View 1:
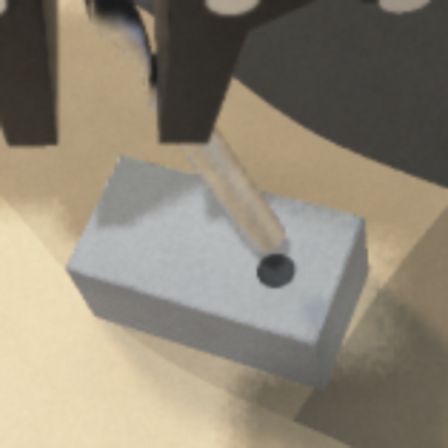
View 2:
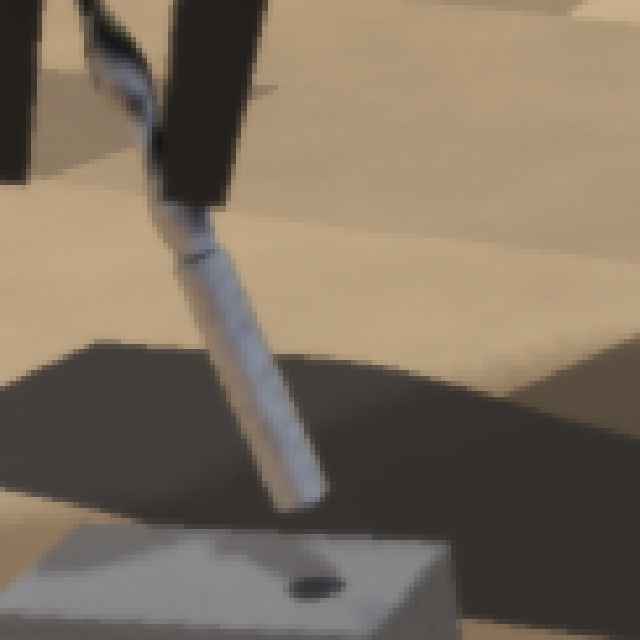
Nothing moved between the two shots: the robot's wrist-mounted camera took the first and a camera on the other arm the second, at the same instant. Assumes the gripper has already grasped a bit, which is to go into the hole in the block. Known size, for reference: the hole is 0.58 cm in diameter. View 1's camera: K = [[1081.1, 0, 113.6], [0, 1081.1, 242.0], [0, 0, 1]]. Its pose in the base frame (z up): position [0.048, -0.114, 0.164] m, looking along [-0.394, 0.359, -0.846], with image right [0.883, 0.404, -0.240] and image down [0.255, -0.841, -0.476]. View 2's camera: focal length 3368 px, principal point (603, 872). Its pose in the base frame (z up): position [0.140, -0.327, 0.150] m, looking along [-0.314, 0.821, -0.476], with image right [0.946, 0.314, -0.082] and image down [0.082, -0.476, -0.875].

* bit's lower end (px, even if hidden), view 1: (268, 238)
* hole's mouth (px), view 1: (276, 270)
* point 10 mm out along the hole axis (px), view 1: (268, 238)
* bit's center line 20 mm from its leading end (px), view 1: (208, 151)
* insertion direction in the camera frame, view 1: [0.24, 0.48, 0.85]
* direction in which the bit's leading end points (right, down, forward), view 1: [0.49, 0.57, 0.66]
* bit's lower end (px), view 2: (304, 503)
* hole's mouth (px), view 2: (315, 587)
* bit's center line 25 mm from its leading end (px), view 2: (201, 262)
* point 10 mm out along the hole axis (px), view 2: (303, 492)
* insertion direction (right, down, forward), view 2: [0.08, 0.88, 0.48]
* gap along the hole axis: 8.5 mm
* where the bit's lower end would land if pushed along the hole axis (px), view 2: (315, 584)
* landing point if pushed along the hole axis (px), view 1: (275, 265)
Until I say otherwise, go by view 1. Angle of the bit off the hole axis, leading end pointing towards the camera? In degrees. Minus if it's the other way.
12
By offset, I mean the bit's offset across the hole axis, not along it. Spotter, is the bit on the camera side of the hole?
No
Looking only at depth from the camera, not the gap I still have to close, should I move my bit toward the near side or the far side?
Toward the near side.
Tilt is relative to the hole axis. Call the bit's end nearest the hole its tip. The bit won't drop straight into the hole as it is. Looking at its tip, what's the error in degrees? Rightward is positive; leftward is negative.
+14°
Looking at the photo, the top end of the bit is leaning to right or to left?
left
